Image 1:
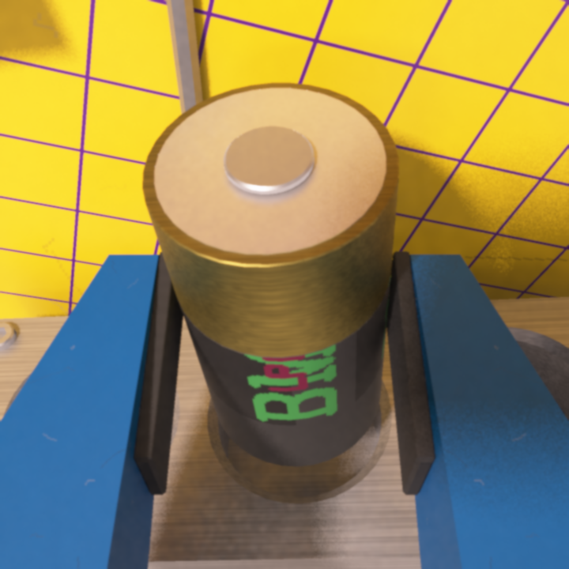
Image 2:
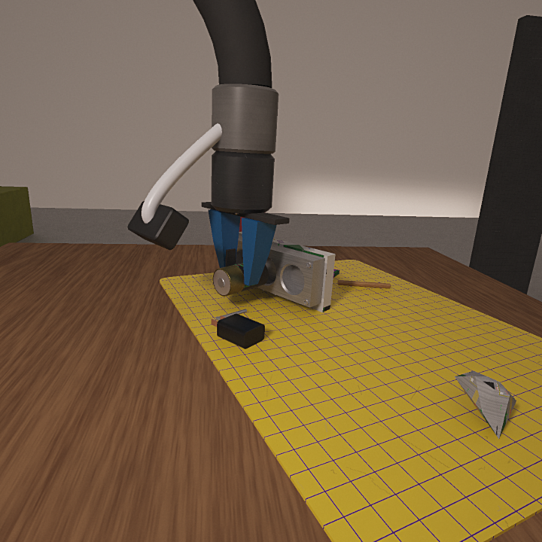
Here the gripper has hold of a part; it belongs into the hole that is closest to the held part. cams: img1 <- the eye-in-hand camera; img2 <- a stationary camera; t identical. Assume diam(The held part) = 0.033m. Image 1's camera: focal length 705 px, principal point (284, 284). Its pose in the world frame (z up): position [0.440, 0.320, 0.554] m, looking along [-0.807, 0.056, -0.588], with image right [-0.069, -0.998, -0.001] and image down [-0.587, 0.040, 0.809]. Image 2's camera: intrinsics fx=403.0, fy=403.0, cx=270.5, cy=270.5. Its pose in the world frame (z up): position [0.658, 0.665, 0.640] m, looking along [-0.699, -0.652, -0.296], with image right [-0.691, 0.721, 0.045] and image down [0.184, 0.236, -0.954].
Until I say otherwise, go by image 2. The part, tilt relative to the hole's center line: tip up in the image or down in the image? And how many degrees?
0°

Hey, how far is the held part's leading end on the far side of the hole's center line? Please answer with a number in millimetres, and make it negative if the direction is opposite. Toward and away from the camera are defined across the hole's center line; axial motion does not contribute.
0
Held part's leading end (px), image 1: (296, 387)
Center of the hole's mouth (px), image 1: (298, 412)
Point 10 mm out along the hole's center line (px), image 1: (296, 390)
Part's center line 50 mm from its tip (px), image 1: (276, 219)
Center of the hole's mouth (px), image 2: (265, 270)
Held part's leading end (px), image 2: (259, 272)
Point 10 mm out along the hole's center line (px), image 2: (259, 272)
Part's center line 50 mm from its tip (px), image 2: (228, 280)
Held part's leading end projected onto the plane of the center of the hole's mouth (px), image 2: (265, 270)
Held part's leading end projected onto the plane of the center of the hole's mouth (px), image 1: (299, 411)
